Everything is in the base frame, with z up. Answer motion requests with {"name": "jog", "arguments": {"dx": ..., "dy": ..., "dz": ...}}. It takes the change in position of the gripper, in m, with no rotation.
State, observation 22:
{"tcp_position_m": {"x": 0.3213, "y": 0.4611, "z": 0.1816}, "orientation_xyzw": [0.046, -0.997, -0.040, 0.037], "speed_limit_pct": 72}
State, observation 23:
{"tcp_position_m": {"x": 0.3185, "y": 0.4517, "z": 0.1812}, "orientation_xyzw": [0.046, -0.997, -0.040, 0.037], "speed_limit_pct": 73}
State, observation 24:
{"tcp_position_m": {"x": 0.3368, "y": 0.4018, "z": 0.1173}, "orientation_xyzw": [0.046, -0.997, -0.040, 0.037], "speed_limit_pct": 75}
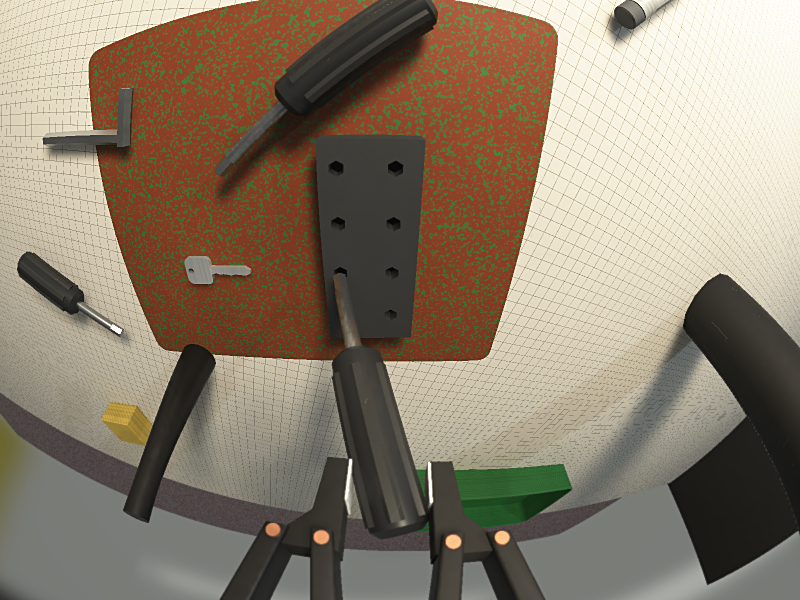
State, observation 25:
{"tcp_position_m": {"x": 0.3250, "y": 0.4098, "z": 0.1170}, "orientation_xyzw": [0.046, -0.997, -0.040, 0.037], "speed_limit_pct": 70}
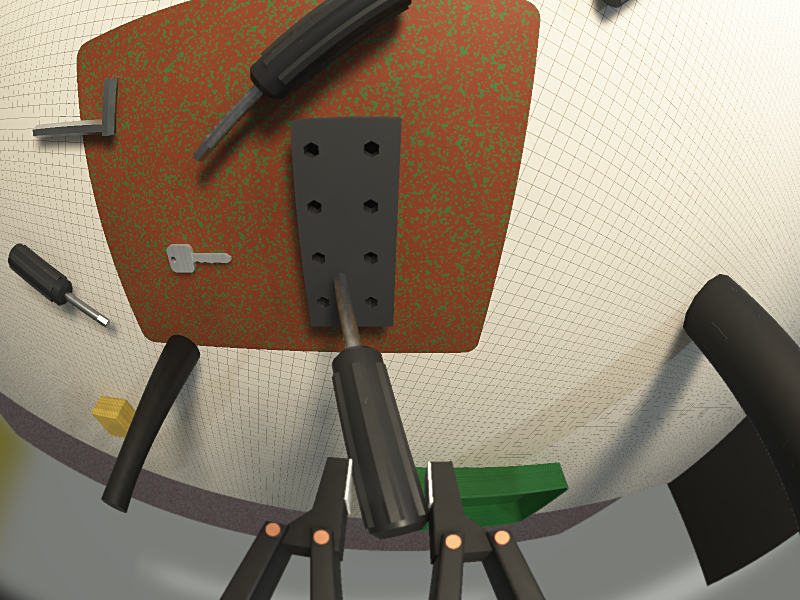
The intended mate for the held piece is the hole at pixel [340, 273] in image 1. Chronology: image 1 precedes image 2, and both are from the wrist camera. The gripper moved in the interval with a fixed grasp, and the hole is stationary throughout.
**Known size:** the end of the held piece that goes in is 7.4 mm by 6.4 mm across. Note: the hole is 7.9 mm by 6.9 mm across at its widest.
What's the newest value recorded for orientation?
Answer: [0.046, -0.997, -0.040, 0.037]
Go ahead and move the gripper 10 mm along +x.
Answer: {"name": "jog", "arguments": {"dx": 0.0100, "dy": 0.0000, "dz": 0.0000}}
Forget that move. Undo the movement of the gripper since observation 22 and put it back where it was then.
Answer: {"name": "jog", "arguments": {"dx": -0.0037, "dy": 0.0513, "dz": 0.0646}}
